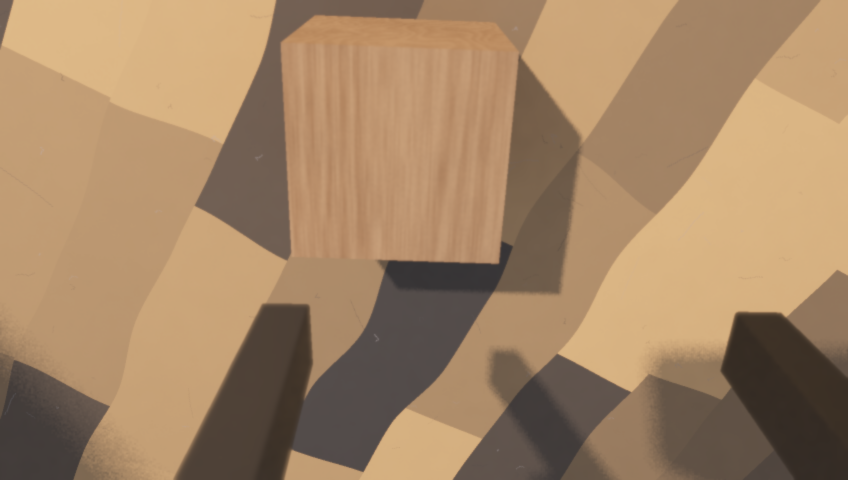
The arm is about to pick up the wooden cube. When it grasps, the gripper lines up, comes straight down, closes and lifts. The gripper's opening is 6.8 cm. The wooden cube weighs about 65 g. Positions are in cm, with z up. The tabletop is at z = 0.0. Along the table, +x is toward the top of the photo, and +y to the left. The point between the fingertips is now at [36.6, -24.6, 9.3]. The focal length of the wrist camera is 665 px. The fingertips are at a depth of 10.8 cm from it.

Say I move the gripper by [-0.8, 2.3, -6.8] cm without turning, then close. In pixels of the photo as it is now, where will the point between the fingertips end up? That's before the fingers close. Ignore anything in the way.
[396, 219]

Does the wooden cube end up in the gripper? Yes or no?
Yes
